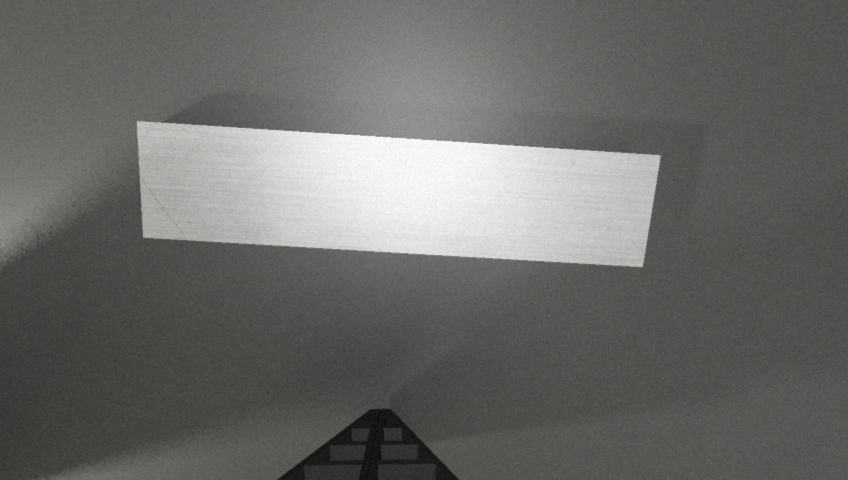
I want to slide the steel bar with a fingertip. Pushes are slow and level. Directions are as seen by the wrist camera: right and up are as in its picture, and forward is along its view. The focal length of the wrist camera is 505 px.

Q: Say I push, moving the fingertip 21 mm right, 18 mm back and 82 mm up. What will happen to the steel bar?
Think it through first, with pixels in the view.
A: The push goes from (381, 434) to (451, 164).
In the view, it goes mostly up.
The center of mass is at (400, 193).
The push's line passes right of the center of mass.
Pushing up, right of the center of mass, turns it counterclockwise.
Answer: It slides, and turns counterclockwise by about 25° (seen from above).

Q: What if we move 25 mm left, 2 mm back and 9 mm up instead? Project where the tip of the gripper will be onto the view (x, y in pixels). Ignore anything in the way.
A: (298, 409)
